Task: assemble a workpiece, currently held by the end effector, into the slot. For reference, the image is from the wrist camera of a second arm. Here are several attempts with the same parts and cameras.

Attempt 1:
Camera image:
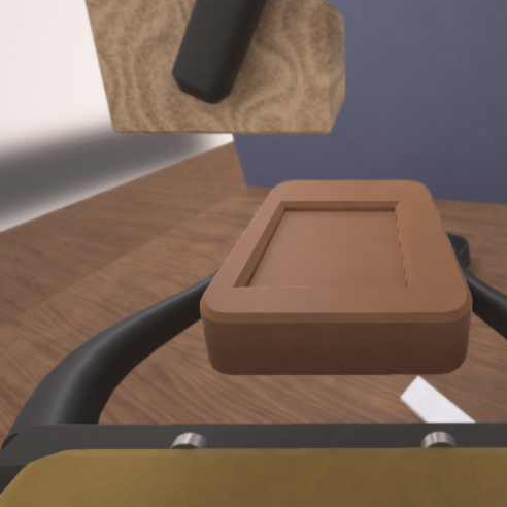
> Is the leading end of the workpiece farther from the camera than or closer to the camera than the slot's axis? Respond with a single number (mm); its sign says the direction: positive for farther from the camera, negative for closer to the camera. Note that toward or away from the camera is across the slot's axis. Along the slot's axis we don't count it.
-16.7
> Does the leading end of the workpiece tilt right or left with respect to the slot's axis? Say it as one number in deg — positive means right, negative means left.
-0.2
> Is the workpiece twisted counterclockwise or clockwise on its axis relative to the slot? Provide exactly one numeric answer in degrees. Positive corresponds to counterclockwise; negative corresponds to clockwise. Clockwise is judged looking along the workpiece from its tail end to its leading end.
0.0

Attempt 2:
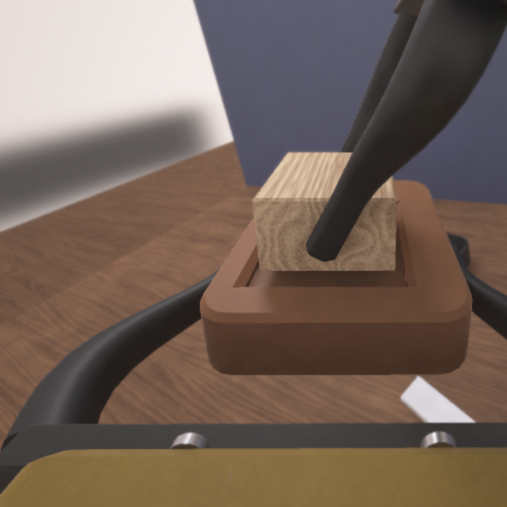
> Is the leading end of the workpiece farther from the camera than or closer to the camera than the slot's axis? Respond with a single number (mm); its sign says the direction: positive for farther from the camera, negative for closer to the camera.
0.0
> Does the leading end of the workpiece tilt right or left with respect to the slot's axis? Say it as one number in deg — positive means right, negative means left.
0.0
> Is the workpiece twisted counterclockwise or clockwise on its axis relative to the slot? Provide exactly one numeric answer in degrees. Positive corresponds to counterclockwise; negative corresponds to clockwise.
0.0

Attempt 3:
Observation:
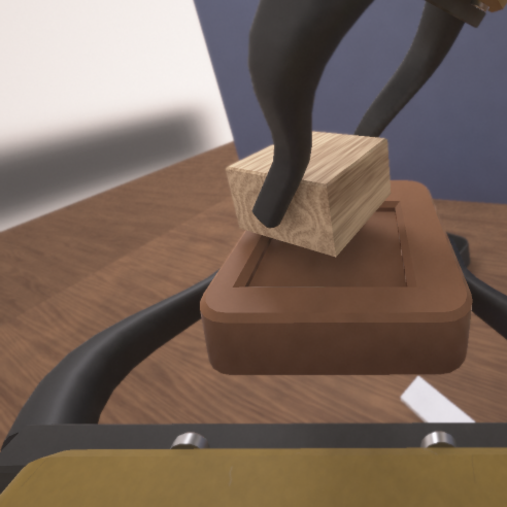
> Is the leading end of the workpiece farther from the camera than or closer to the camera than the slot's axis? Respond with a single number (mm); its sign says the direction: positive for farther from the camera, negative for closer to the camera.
6.6
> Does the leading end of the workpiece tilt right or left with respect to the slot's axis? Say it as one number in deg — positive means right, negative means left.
4.8
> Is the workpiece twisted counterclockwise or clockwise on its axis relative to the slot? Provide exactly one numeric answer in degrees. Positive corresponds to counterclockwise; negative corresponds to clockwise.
-27.5

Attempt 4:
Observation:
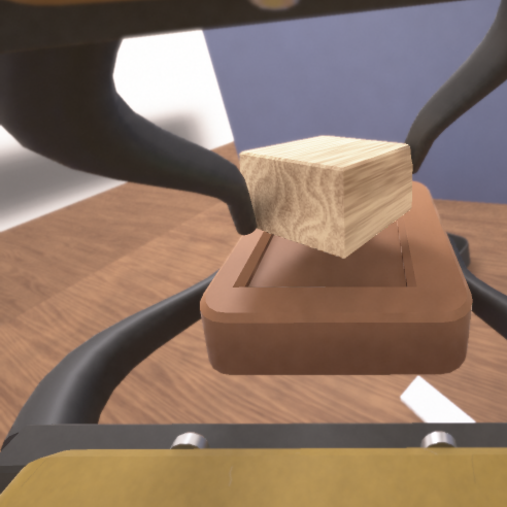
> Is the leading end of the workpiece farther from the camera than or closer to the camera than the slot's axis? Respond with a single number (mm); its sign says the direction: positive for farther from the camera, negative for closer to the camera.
-3.0
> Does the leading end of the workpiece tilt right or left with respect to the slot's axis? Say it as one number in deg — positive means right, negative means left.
-0.6
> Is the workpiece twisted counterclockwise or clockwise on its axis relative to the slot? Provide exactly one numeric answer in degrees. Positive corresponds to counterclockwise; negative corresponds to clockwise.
-32.4

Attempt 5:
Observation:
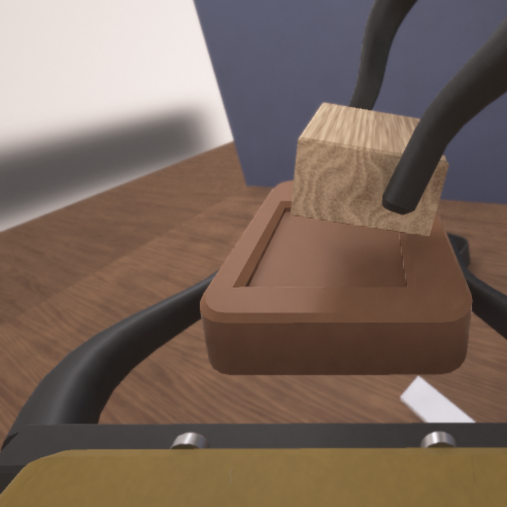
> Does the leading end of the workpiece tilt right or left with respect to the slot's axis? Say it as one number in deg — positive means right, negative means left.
-9.1
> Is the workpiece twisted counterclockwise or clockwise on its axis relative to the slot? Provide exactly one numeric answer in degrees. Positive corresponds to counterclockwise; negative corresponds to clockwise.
-1.0

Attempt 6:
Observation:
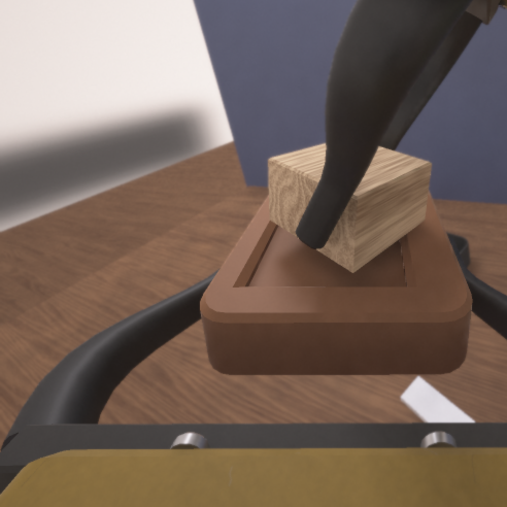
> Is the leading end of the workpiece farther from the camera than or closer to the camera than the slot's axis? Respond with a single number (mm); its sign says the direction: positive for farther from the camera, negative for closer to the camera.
2.8
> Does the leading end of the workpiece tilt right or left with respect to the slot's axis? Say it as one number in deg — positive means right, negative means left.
-3.5
